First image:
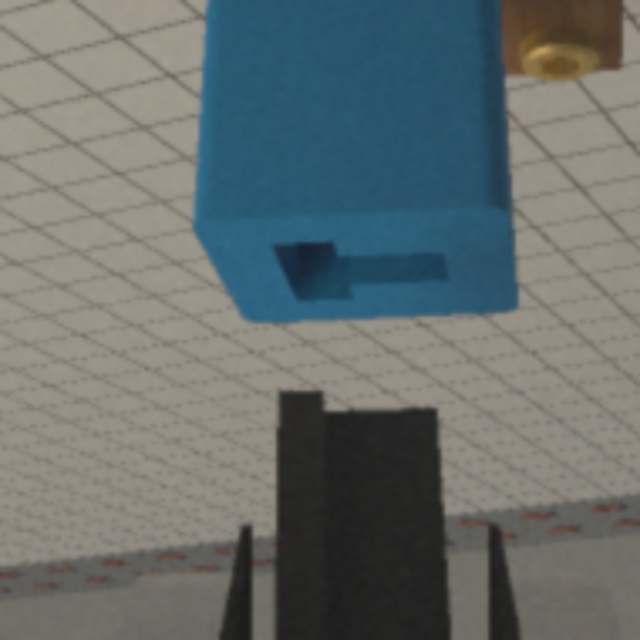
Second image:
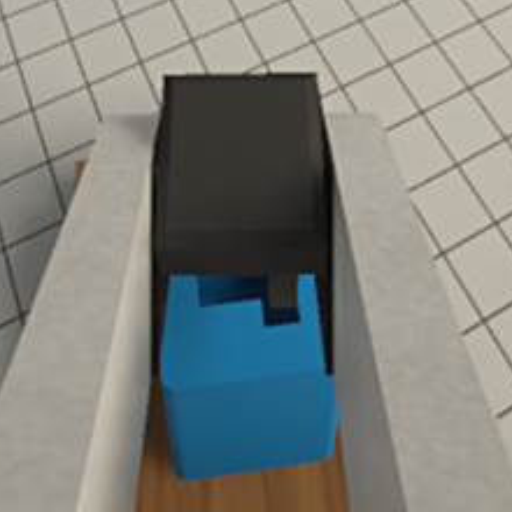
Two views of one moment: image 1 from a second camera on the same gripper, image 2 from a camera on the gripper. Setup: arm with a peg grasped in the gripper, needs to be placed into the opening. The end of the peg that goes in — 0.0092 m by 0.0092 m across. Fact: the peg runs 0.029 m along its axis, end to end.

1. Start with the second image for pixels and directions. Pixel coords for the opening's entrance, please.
(245, 274)

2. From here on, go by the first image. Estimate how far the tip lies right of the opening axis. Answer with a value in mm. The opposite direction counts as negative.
-0.4

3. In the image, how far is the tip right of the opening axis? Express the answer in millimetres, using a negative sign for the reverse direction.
-0.4

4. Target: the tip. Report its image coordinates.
(359, 424)

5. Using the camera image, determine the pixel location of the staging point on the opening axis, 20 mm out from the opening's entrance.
(366, 617)

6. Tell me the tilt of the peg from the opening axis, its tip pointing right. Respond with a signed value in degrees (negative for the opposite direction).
-1

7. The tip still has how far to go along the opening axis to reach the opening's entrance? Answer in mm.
10.1 mm

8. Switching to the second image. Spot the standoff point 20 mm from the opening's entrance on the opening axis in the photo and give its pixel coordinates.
(244, 180)

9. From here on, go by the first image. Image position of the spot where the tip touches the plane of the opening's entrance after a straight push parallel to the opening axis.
(358, 258)

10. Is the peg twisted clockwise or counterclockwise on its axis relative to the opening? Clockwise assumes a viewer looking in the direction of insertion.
clockwise

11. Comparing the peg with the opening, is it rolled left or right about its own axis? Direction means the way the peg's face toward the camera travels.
right

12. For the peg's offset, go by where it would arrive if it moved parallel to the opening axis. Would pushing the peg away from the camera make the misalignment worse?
No

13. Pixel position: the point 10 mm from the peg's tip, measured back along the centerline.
(363, 603)

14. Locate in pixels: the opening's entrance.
(365, 270)

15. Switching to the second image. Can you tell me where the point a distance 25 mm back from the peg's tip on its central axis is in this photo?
(241, 168)

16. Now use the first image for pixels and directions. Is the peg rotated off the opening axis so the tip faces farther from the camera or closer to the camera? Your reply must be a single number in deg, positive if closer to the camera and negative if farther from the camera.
-9

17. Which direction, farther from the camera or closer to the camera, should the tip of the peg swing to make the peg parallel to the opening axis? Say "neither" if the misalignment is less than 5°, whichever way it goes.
closer

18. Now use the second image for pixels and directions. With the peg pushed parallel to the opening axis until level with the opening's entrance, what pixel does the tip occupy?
(248, 296)

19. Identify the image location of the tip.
(248, 253)

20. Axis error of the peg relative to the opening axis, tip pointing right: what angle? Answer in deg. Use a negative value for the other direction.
1
